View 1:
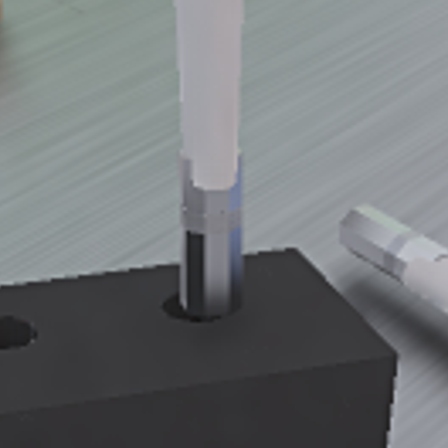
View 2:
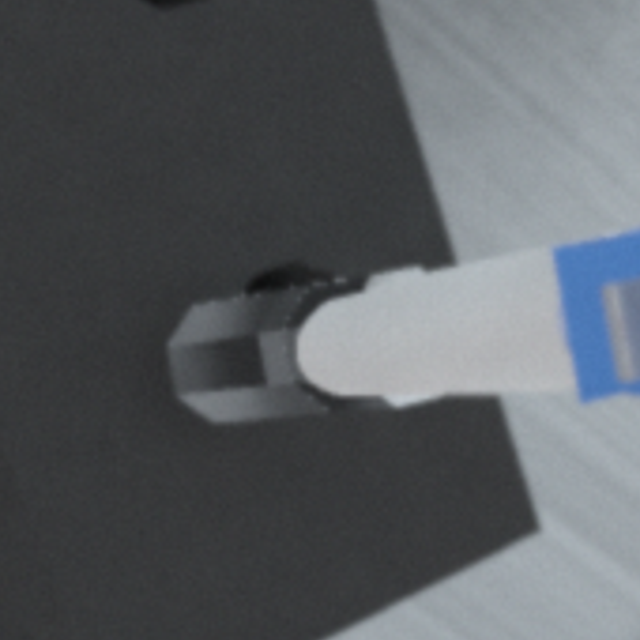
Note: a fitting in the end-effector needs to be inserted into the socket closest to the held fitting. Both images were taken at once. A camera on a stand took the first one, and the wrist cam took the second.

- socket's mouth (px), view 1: [194, 305]
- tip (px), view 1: [212, 306]
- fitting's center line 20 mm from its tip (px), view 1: [210, 146]
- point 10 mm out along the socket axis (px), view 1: [198, 232]
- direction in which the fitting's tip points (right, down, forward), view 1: [0.05, 0.87, 0.49]
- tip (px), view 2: [222, 360]
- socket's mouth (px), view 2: [296, 328]
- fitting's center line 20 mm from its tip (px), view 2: [413, 335]
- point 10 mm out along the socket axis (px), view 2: [375, 327]
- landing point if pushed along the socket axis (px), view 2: [200, 360]
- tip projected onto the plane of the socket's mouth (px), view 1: [210, 329]
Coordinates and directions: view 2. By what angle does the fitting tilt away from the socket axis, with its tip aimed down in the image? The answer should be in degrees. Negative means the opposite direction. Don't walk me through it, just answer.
4
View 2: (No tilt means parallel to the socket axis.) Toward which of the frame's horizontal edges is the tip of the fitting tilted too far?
Toward the bottom edge
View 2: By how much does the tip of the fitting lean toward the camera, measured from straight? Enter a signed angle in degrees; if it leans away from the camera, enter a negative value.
4°
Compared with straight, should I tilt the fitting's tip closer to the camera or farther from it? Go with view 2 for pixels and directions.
Farther from the camera.
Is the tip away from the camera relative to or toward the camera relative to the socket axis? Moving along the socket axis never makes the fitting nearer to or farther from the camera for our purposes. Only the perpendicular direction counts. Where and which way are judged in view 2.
toward
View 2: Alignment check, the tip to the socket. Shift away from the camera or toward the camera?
away
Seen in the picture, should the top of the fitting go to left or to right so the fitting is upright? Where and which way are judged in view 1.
right
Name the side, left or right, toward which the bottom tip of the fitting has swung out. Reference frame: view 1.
right
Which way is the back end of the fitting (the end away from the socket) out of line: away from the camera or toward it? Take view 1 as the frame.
Away from the camera
